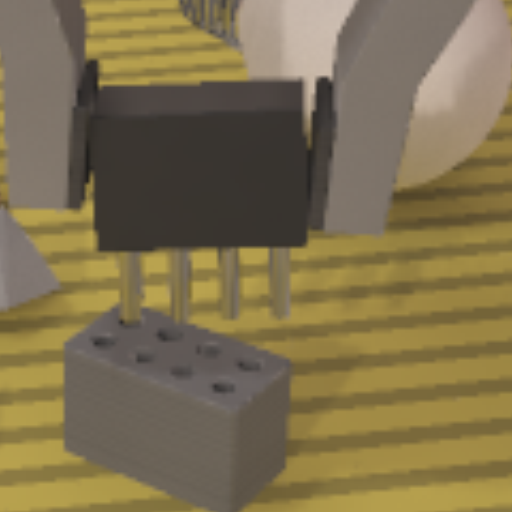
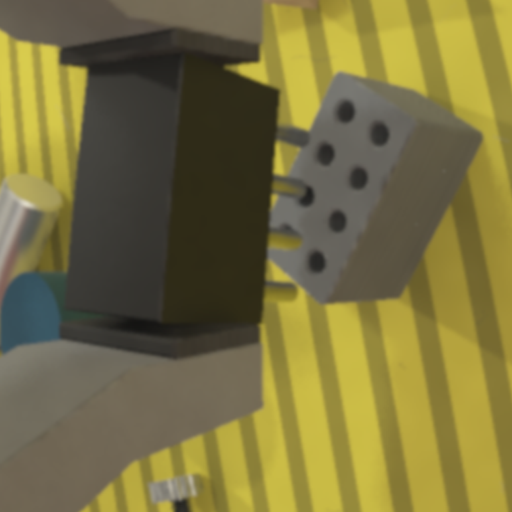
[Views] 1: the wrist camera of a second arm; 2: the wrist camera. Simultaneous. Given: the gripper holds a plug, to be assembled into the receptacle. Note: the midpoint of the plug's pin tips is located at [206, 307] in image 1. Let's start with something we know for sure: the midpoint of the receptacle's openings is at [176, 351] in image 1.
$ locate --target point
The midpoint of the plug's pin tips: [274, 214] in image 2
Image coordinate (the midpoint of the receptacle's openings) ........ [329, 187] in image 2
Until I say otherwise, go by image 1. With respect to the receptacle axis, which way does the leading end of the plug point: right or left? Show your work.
Leading end at [206, 307]
30 mm back along its center line: [199, 131]
If it were straight, that would be at [212, 141]
The difference has a component of 13.8 px left
At about 6.45 px/mm, that's 13.8 / 6.45 = 2.1 mm
Its back end leans asin(2.1 / 30) = 4° that way, so its leading end points right
Answer: right
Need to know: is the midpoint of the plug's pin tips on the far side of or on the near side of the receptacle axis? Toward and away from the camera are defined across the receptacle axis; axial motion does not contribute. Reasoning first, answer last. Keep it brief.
Image 1: leading end at [206, 307], receptacle at [176, 351]
Image 2: leading end at [274, 214], receptacle at [329, 187]
Let g be the gap along the axis, d the offset away from image 1's camera, and s the offset to the right in image 1
s ≈ 4.6 mm
In image 1 it looks 7.4 mm out along the axis: 0.84 g + 0.54 d = 7.4
In image 2 it looks 8.4 mm out along the axis: 0.63 g - 0.78 d - 0.08 s = 8.4
Solving: g = 10.6 mm, d = -2.7 mm
Answer: near side
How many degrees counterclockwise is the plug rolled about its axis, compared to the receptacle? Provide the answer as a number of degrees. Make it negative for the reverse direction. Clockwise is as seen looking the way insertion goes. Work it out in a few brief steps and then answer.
Across its leading end, its midline runs from [125, 309] to [287, 305]
Matched to the receptacle, that would run from [139, 293] to [276, 321]
So it's rolled about 30° counterclockwise
Answer: 30
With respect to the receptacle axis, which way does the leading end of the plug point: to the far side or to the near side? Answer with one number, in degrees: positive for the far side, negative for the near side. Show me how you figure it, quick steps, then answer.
If it were straight, the plug would be seen about 59° from end-on
It's seen about 67° from end-on
Its back end leans 67 - 59 = 8° to the far side, so its leading end points to the near side
Answer: -8
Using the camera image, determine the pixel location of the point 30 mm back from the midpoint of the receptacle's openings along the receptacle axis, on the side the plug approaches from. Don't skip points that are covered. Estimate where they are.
[181, 193]
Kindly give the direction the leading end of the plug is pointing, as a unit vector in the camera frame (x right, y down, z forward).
[0.08, 0.91, 0.41]
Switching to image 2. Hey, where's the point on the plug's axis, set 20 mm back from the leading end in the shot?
[195, 199]
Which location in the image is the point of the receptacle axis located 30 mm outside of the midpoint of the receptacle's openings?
[196, 176]
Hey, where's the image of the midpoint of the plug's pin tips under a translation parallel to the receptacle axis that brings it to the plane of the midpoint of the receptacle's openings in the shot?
[316, 216]
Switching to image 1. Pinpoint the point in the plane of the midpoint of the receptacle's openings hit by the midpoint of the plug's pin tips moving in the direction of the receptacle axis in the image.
[204, 361]
